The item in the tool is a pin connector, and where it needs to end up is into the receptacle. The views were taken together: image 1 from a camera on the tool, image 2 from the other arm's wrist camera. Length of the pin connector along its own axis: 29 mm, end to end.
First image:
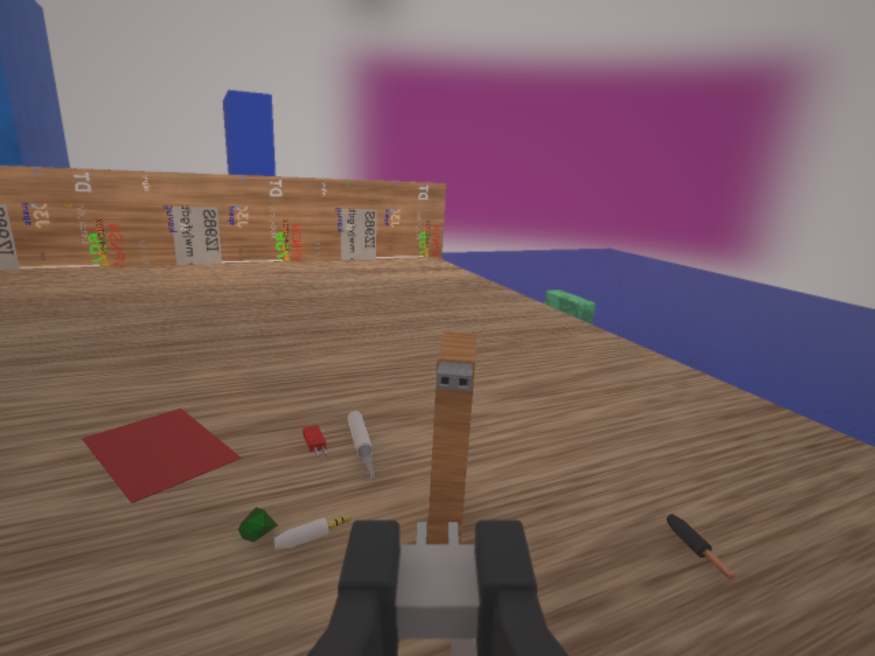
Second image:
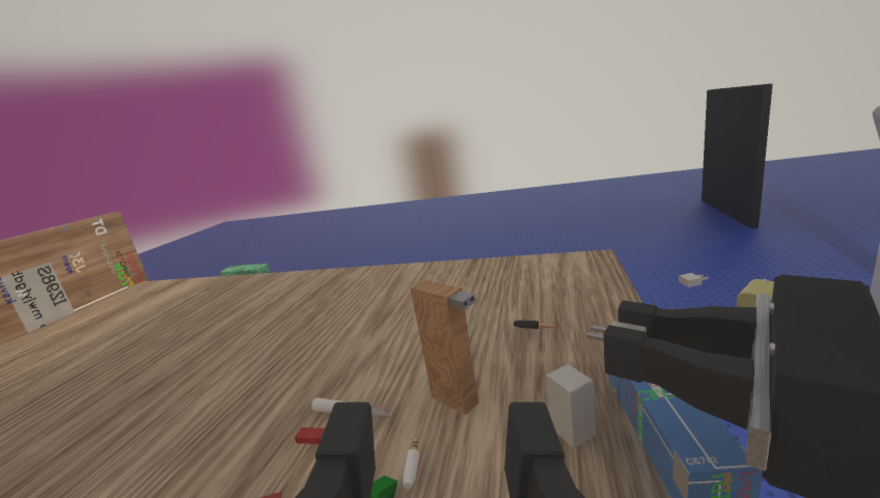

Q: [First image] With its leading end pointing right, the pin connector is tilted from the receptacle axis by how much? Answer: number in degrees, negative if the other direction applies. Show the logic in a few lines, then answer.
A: Leading end at (437,525)
20 mm back along its center line: (437,588)
If it were straight, that would be at (429,587)
The difference has a component of 8.2 px right
At about 4.53 px/mm, that's 8.2 / 4.53 = 1.8 mm
Its rear end leans asin(1.8 / 20) = 5° that way, so its leading end points left
So: -5
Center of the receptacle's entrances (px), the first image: (453,382)
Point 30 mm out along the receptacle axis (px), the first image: (449,415)
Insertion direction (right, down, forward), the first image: [0.09, -0.31, 0.95]
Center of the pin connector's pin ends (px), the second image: (589,331)
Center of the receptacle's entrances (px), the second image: (469,301)
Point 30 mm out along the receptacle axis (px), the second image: (503,310)
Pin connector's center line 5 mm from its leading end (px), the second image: (597,333)
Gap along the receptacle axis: 89.7 mm
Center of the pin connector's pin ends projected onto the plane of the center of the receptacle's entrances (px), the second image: (470,301)
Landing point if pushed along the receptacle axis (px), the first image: (456,383)
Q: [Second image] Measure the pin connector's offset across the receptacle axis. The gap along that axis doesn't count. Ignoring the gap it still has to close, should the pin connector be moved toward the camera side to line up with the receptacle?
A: Yes
